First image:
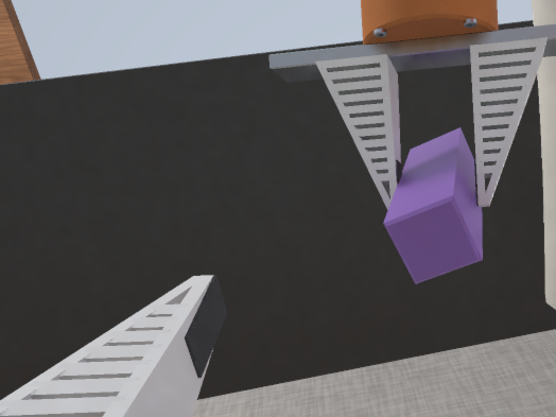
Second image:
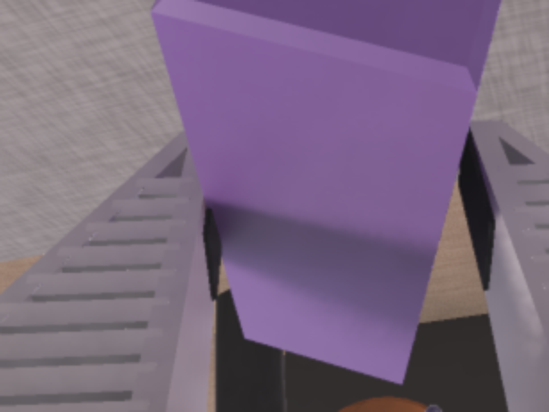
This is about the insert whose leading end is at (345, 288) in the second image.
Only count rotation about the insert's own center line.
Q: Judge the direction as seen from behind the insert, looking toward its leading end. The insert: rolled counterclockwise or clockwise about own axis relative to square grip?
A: clockwise
